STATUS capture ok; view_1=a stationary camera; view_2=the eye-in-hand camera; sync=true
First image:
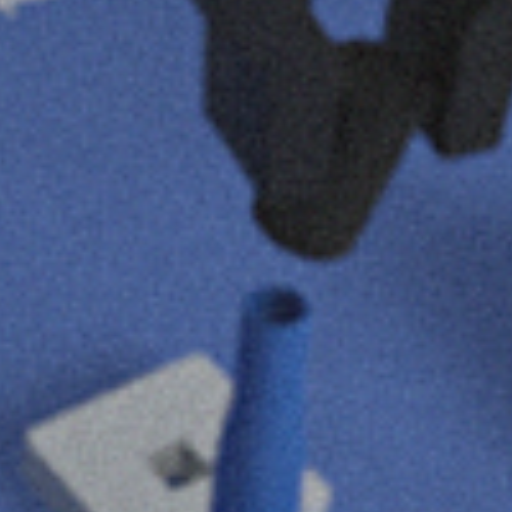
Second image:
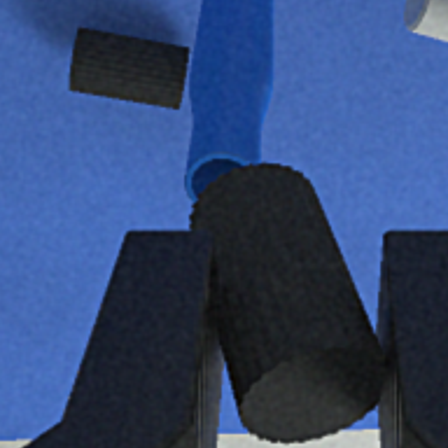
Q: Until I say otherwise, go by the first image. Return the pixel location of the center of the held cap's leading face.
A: (302, 223)
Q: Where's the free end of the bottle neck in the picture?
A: (276, 306)
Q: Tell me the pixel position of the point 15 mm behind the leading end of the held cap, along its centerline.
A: (342, 147)
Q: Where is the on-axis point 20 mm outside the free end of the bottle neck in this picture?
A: (288, 198)
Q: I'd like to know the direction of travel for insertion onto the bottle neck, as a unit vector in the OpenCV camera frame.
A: [0.01, 0.74, 0.67]
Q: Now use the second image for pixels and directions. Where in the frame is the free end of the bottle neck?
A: (222, 184)
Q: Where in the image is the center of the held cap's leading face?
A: (253, 212)
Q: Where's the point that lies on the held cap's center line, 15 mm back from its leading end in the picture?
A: (283, 300)
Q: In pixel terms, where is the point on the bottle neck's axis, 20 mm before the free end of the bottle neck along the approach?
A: (214, 276)
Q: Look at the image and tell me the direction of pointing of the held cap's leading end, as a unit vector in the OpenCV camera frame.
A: [-0.27, -0.66, 0.71]
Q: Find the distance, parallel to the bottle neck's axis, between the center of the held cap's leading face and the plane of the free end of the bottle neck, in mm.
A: 11.7 mm
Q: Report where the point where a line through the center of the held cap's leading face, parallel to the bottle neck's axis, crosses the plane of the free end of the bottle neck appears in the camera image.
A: (255, 163)
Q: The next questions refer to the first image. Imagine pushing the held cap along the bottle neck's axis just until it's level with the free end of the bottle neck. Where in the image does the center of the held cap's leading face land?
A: (295, 285)
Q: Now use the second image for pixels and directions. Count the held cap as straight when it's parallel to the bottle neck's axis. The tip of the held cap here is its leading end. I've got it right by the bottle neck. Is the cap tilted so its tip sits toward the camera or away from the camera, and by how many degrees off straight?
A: Tip toward the camera, 8°
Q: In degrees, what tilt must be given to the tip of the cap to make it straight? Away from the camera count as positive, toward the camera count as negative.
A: +8°
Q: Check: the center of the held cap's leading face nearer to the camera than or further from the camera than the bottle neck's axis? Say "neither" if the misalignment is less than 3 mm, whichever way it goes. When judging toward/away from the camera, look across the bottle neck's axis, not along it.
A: nearer
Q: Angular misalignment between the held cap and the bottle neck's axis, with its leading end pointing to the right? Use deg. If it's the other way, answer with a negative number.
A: -15
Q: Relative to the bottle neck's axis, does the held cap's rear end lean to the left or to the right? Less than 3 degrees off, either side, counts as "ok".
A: right
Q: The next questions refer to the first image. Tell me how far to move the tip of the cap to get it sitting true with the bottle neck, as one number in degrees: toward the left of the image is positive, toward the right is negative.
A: -17°
